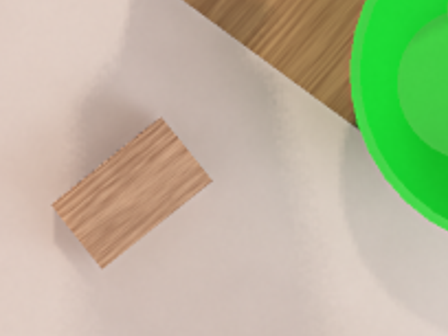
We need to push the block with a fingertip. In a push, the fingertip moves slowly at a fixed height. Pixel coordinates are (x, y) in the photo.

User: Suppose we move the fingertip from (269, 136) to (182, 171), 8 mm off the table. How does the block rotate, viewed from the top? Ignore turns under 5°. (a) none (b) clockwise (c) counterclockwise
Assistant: a
